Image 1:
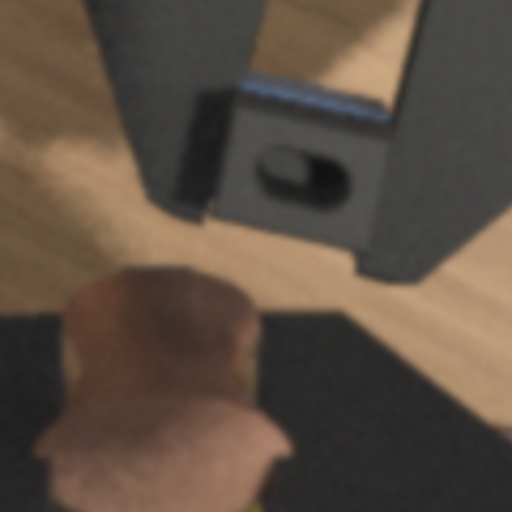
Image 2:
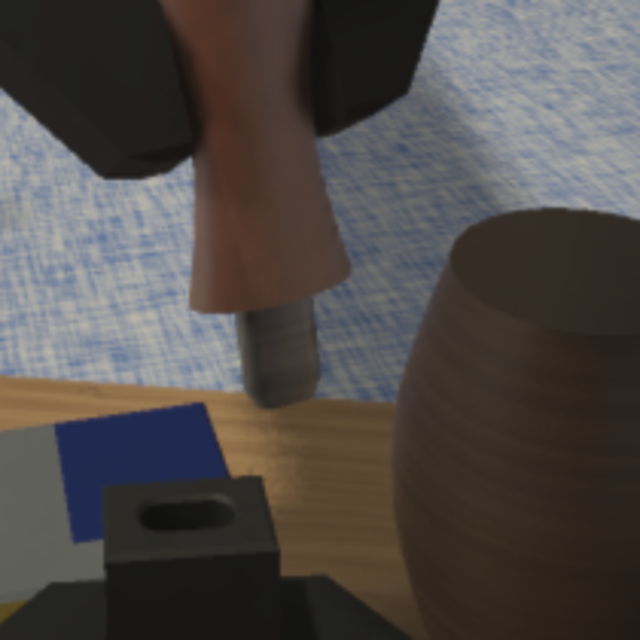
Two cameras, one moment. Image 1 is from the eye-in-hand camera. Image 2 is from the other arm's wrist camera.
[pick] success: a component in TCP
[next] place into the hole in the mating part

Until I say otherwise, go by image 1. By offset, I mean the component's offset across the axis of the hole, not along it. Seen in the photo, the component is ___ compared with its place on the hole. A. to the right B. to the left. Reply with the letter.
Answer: B

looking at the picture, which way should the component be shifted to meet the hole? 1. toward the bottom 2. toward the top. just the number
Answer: 2

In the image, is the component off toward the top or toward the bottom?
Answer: Bottom

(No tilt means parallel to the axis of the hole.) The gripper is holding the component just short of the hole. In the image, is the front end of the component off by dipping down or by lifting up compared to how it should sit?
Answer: up

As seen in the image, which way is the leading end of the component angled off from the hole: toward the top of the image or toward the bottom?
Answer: top

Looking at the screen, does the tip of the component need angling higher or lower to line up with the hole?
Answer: Lower

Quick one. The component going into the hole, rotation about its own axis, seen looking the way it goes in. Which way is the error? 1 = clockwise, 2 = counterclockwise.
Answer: 2

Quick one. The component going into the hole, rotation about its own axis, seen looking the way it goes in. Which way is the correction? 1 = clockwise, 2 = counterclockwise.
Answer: 1

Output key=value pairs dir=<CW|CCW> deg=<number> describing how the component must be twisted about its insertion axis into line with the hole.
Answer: dir=CW deg=12.5

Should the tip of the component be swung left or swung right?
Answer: It should be swung right.

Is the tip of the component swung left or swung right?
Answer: It's swung left.
